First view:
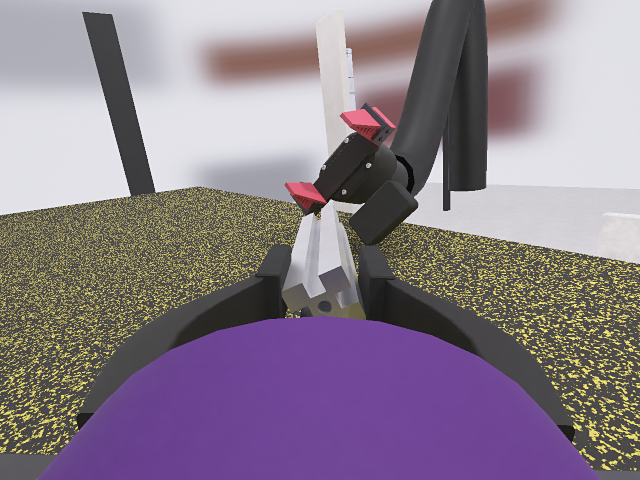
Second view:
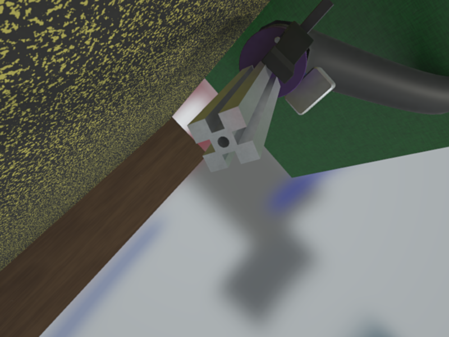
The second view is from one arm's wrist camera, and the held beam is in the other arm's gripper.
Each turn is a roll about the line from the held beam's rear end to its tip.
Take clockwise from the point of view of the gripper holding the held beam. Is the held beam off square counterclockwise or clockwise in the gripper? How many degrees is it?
26° counterclockwise

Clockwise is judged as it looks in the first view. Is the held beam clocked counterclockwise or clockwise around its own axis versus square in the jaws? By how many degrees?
26° counterclockwise
